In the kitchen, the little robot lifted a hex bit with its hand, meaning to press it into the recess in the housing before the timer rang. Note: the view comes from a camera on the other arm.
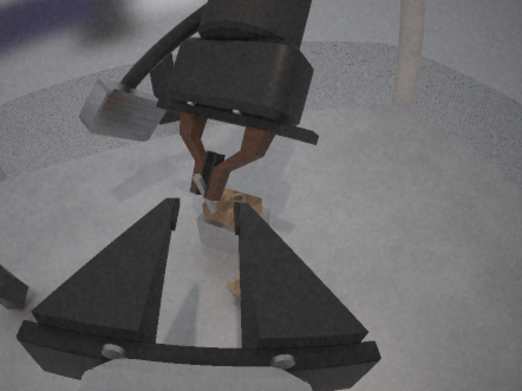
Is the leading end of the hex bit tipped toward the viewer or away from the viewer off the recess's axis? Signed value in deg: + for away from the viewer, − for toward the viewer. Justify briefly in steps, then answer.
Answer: Leading end at (213, 210)
30 mm back along its center line: (199, 182)
If it were straight, that would be at (208, 173)
The difference has a component of 5.9 px toward the viewer
At about 0.93 px/mm, that's 5.9 / 0.93 = 6.3 mm
Its rear end leans asin(6.3 / 30) = 12° that way, so its leading end points away from the viewer
=> 12
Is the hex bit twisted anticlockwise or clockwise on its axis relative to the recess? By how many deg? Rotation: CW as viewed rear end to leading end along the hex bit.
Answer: Unclear from this view: somewhere between 55° clockwise and 0°. A closer look or another angle would help.
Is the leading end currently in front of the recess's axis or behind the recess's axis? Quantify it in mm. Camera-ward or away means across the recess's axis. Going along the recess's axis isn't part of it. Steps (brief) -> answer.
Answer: Leading end at (213, 210), recess at (238, 197)
Gap along the axis ≈ 5.7 mm
Pushed straight in, it lands at (214, 216)
Its miss has a component of 16.2 px toward the viewer
Scale that way ≈ 0.9 px/mm
Offset = 16.2 / 0.9 = 18.0 mm
=> In front, 18.0 mm
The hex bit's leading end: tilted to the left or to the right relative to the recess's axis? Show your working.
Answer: Leading end at (213, 210)
30 mm back along its center line: (199, 182)
If it were straight, that would be at (208, 173)
The difference has a component of 9.5 px to the left
At about 1.62 px/mm, that's 9.5 / 1.62 = 5.9 mm
Its rear end leans asin(5.9 / 30) = 11° that way, so its leading end points to the right
=> Right
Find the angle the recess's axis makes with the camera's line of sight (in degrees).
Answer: 51°
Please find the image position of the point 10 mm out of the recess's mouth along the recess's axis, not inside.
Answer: (237, 186)
